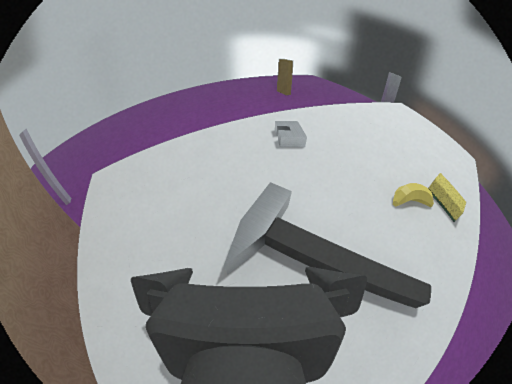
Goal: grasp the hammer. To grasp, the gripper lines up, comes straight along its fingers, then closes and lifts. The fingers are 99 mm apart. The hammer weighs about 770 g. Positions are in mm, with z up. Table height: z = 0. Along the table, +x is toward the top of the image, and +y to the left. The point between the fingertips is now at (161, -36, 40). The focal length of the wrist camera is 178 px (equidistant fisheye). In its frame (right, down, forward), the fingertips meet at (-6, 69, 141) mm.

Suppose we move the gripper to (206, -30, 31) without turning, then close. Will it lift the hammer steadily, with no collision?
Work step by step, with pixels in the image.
Open fingertips: (196, 232) and (291, 232)
Their height above the table: 31 mm
Way in: clear.
The fingers overlap it by 2 mm from their tips.
They meet a corner or a slope.
That's too steep for friction to hold.
Answer: No.
